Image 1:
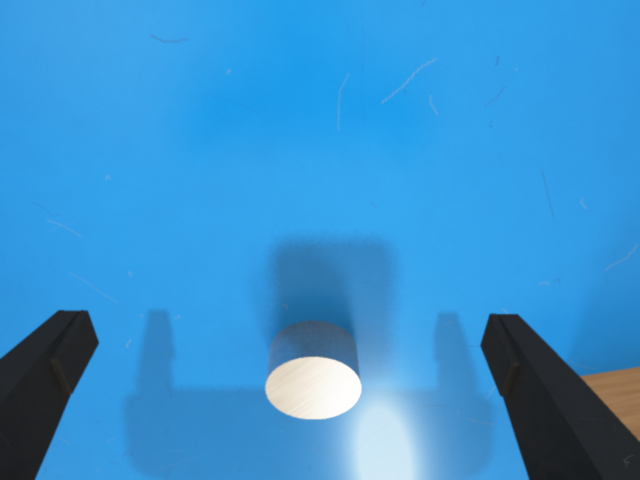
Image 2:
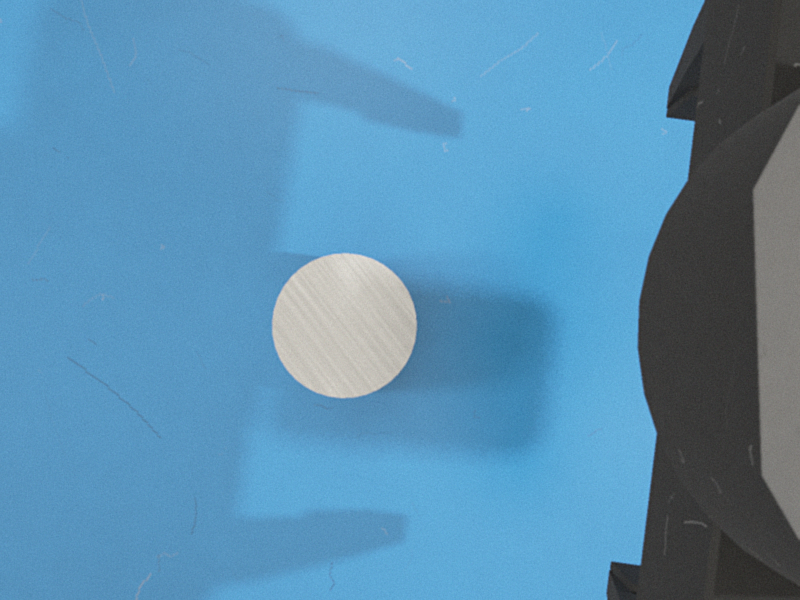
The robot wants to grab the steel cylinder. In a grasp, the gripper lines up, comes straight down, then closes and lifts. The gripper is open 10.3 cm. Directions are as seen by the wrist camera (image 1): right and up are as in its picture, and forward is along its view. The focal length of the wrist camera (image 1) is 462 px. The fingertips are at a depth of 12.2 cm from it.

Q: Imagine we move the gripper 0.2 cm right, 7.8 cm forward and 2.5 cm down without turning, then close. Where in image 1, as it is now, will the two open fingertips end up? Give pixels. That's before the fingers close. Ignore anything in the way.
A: [186, 351] and [424, 352]

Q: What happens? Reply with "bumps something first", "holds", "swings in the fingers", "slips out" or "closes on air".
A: holds

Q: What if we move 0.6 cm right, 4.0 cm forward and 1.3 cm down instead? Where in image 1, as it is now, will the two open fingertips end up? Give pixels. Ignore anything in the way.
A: [167, 340] and [459, 342]
